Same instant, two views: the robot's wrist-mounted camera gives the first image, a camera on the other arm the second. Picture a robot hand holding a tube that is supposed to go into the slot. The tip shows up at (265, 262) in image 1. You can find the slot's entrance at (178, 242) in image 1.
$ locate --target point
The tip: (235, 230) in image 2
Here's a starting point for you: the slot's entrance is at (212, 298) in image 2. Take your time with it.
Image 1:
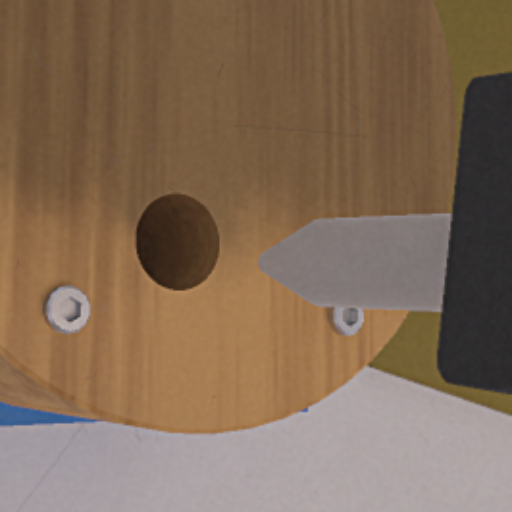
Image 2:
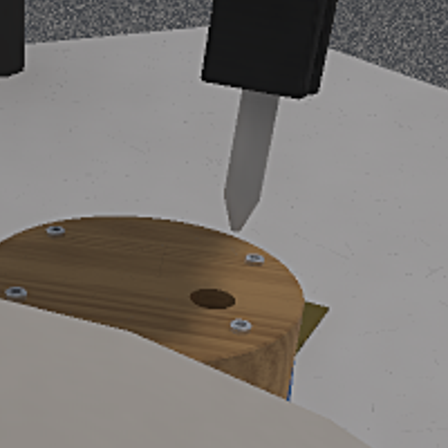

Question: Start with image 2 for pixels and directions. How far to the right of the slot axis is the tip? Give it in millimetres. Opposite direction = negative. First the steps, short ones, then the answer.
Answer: Tip at (235, 230), slot at (212, 298)
Gap along the axis ≈ 17.4 mm
Pushed straight in, it lands at (226, 301)
Its miss has a component of 13.7 px right
Scale that way ≈ 4.25 px/mm
Offset = 13.7 / 4.25 = 3.2 mm
Answer: +3.2

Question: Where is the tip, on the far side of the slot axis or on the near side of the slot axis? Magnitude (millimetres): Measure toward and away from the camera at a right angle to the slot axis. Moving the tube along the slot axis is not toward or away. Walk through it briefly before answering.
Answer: Image 2: tip at (235, 230), slot at (212, 298)
Image 1: tip at (265, 262), slot at (178, 242)
Let g be the gap along the axis, d the offset away from image 2's camera, and s the offset to the right in image 2
s ≈ 3.2 mm
In image 2 it looks 15.4 mm out along the axis: 0.9 g + 0.43 d = 15.4
In image 1 it looks 8.1 mm out along the axis: 0.51 g + 0.85 d - 0.1 s = 8.1
Solving: g = 17.4 mm, d = -0.5 mm
Answer: 0.5 mm to the near side

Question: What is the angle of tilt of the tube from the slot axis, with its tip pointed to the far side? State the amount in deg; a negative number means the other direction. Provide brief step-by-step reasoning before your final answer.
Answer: If it were straight, the tube would be seen about 68° from end-on
It's seen about 79° from end-on
Its tail end leans 79 - 68 = 11° to the far side, so its tip points to the near side
Answer: -11

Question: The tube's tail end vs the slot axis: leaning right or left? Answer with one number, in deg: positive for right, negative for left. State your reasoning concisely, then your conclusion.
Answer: Tip at (235, 230)
20 mm back along its center line: (252, 137)
If it were straight, that would be at (247, 140)
The difference has a component of 5.1 px right
At about 4.69 px/mm, that's 5.1 / 4.69 = 1.1 mm
Its tail end leans asin(1.1 / 20) = 3° that way, so its tip points left
Answer: +3
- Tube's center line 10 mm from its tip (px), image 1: (345, 262)
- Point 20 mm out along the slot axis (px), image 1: (284, 227)
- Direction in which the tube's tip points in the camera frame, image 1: [-0.72, 0.00, 0.70]
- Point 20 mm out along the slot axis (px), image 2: (222, 216)
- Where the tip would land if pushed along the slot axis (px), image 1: (175, 270)
